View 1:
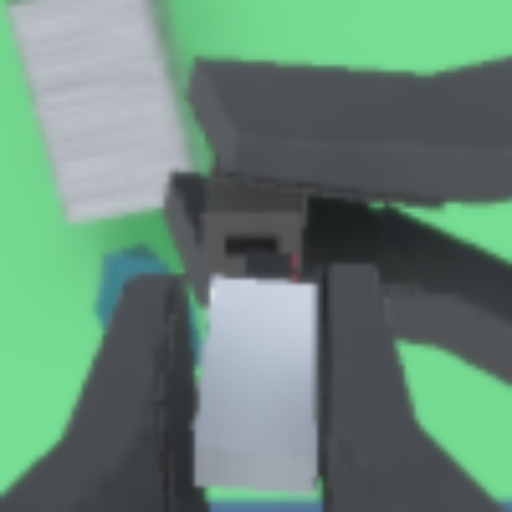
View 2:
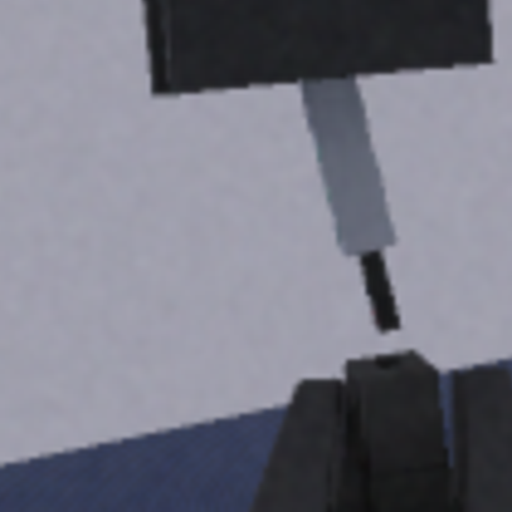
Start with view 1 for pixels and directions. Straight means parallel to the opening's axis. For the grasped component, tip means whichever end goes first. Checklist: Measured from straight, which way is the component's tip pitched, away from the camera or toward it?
The tip is pitched 7° toward the camera.
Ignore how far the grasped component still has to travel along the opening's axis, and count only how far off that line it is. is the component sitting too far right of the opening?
yes
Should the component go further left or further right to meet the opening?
left
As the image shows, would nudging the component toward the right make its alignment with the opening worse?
Yes
